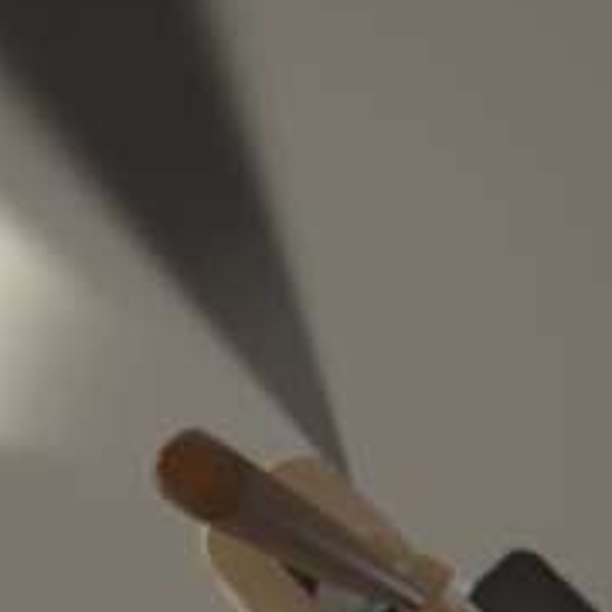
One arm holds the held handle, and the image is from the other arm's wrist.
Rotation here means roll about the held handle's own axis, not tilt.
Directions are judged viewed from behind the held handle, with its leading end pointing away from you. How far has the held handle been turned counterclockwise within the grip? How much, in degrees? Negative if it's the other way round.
-14
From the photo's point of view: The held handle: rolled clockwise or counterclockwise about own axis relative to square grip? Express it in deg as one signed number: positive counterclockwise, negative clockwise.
+14
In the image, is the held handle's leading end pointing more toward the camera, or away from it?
toward
